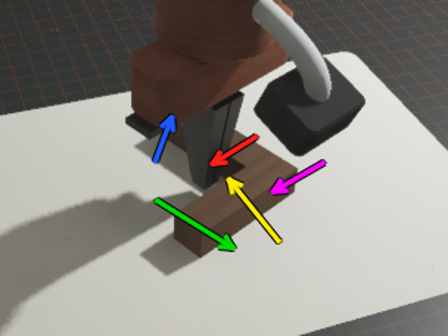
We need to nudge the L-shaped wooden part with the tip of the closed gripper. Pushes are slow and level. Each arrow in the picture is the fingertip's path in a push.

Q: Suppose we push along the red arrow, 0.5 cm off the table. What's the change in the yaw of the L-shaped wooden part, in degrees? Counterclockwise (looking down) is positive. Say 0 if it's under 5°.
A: 13
